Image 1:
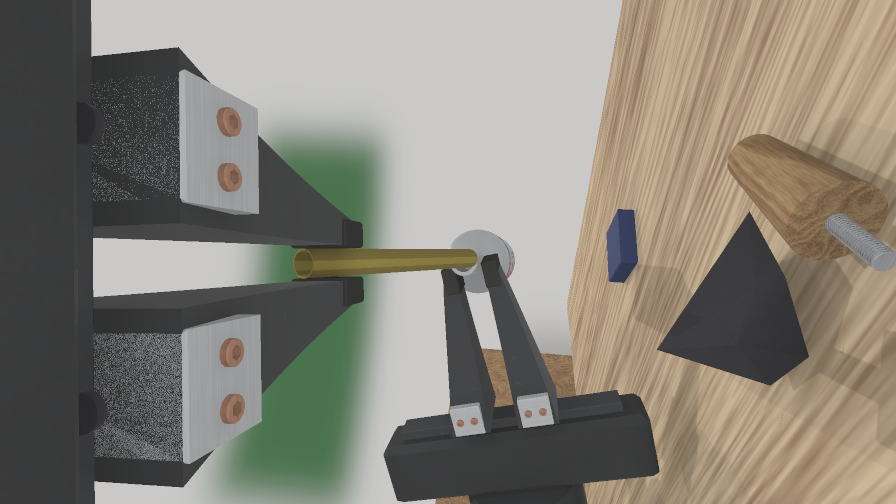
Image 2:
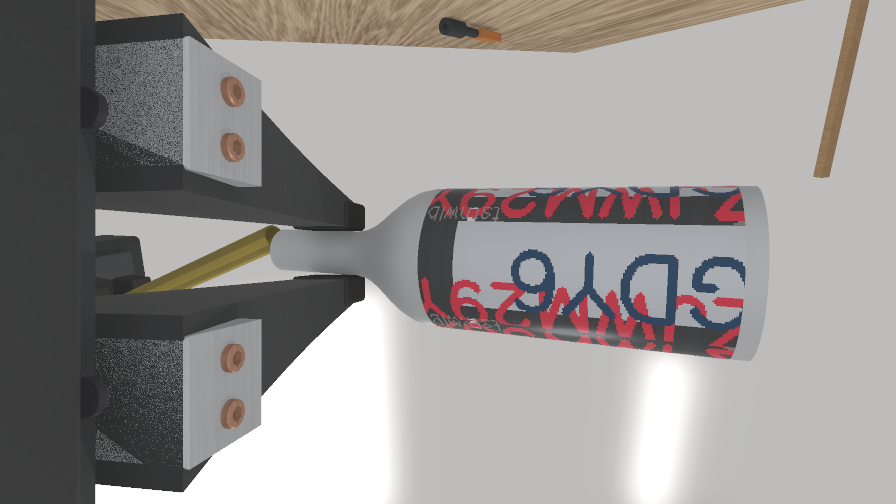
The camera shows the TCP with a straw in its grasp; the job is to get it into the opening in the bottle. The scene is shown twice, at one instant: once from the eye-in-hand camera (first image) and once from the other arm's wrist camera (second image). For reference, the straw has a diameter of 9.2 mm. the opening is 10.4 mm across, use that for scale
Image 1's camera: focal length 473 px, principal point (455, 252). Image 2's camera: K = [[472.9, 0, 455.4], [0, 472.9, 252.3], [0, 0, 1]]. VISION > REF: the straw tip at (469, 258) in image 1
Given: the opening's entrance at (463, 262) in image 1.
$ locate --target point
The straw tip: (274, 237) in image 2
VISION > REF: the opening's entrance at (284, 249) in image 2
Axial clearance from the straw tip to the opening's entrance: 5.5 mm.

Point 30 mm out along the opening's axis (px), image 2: (221, 246)
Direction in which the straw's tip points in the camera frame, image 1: [0.50, 0.00, 0.87]
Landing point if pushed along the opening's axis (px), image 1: (470, 258)
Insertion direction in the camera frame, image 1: [0.17, 0.01, 0.99]
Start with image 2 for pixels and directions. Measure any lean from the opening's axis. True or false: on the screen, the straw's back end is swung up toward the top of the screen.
False
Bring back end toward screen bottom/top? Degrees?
Toward screen top, 20°
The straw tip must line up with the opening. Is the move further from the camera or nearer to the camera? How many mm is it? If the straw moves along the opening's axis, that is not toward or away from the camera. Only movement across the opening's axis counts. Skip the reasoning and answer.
1 mm nearer
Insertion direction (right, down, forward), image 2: [0.92, 0.04, -0.38]
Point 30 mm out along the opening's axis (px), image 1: (453, 262)
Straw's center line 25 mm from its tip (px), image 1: (443, 259)
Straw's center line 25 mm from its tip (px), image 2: (228, 258)
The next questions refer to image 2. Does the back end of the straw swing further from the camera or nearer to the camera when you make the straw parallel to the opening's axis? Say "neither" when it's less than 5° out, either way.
neither
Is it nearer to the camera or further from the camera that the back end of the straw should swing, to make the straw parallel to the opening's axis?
Nearer
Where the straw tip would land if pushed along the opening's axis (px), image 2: (286, 237)
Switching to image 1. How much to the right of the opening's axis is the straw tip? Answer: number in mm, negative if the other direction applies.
4
